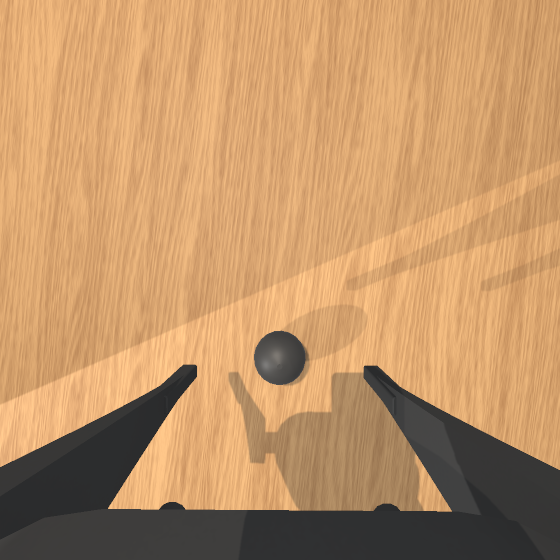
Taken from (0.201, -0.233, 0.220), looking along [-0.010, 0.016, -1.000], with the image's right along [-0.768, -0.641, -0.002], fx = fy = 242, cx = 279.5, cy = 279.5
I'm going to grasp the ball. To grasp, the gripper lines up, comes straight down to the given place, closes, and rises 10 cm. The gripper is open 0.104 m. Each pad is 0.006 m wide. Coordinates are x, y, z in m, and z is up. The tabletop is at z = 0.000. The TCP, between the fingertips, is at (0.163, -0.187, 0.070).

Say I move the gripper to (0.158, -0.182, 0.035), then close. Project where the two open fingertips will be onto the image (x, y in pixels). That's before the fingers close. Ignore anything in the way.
(213, 361) and (348, 362)

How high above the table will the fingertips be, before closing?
0.035 m

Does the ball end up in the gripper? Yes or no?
No
